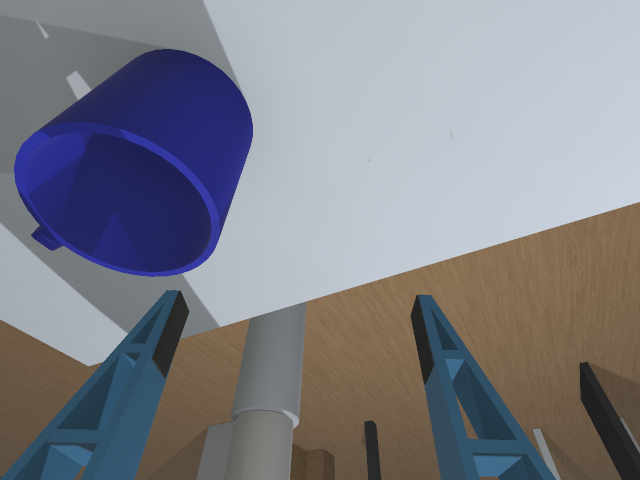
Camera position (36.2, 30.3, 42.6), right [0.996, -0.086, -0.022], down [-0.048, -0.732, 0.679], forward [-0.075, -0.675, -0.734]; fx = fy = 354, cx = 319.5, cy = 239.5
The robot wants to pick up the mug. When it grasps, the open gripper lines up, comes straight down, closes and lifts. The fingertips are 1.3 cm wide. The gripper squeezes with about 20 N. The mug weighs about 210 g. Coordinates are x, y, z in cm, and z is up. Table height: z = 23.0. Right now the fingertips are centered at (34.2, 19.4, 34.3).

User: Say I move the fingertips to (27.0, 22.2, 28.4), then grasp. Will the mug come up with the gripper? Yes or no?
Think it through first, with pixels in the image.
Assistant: Open fingertips: (53, 168) and (239, 171)
Their height above the table: 5.4 cm
Way in: clear.
The fingers overlap it by 3.1 cm from their tips.
Width at the pads: 7.6 cm
Once gripped, the pads press on it head-on.
Weight: about 210 g
Center of mass: (156, 157), 0.8 cm horizontally from the middle of where it's gripped
The pads can hold that.
Answer: Yes

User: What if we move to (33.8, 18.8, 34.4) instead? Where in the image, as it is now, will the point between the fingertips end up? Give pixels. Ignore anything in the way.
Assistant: (290, 313)

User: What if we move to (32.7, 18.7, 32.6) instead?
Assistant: (269, 283)
